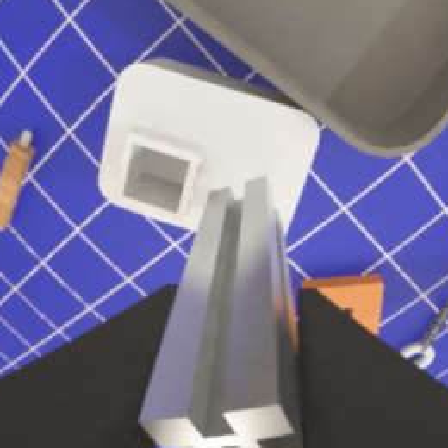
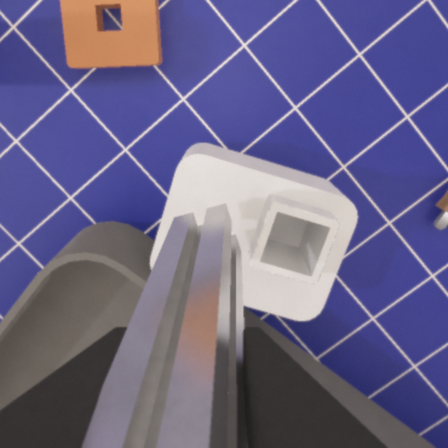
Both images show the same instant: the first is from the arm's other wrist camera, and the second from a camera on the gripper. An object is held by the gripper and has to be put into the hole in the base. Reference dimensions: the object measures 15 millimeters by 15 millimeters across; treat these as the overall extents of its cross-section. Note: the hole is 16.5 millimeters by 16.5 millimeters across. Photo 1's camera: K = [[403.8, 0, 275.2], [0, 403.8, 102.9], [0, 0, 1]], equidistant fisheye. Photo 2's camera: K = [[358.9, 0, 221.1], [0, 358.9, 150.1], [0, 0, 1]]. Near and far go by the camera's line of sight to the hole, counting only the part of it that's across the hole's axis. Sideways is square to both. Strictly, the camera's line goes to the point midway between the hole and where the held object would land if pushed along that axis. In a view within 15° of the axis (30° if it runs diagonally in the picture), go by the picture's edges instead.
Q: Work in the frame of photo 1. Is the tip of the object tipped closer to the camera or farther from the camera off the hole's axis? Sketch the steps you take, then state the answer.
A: If it were straight, the object would be seen about 26° from end-on
It's seen about 24° from end-on
Its rear end leans 26 - 24 = 2° closer to the camera, so its tip points farther from the camera
=> Farther

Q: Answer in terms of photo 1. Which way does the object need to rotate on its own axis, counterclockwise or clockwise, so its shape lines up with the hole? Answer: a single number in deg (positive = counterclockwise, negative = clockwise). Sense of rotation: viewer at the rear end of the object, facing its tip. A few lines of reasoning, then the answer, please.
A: Across its tip, its midline runs from (219, 216) to (275, 201)
Matched to the hole, that would run from (218, 201) to (275, 216)
So it's rolled about 34° counterclockwise
=> -34

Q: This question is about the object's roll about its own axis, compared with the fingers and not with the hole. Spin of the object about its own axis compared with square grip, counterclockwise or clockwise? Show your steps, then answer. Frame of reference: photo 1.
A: Across its tip, its midline runs from (219, 216) to (275, 201)
Square in the fingers, that would run from (218, 209) to (276, 209)
So it's rolled about 17° counterclockwise
=> Counterclockwise

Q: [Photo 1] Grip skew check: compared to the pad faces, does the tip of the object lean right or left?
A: Left

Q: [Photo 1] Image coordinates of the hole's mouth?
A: (155, 179)

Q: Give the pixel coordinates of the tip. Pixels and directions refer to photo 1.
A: (247, 209)

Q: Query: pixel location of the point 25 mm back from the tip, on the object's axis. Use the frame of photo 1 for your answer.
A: (243, 258)

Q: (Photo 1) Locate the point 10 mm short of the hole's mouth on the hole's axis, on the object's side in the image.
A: (144, 193)

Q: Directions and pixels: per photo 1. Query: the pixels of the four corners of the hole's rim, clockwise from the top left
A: (132, 142), (190, 161), (177, 214), (122, 195)

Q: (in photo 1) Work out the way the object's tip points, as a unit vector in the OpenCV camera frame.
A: [-0.04, -0.15, 0.99]

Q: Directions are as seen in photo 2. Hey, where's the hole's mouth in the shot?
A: (294, 244)

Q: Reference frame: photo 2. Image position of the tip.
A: (207, 234)

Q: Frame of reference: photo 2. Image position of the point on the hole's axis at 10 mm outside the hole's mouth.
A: (301, 260)

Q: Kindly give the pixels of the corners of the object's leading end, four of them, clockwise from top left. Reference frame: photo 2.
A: (174, 217), (225, 203), (241, 251), (190, 264)

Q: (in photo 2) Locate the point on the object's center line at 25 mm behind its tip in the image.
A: (199, 286)

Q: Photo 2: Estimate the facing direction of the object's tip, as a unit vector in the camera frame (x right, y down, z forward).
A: [0.04, -0.21, 0.98]

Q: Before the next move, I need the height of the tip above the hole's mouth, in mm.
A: 5.8

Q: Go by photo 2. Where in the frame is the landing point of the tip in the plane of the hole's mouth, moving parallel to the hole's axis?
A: (208, 226)

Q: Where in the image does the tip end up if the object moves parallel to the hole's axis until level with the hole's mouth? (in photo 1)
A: (248, 200)

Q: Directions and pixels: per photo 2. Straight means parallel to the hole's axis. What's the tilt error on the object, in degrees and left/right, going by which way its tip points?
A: 2° right
